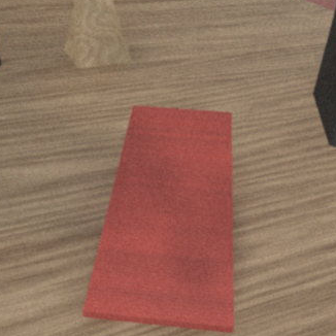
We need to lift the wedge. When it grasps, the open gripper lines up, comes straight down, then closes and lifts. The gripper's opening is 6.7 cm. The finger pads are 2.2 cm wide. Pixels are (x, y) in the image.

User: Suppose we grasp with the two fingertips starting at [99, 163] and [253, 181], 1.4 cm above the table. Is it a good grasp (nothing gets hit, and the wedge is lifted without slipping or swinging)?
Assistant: Yes.
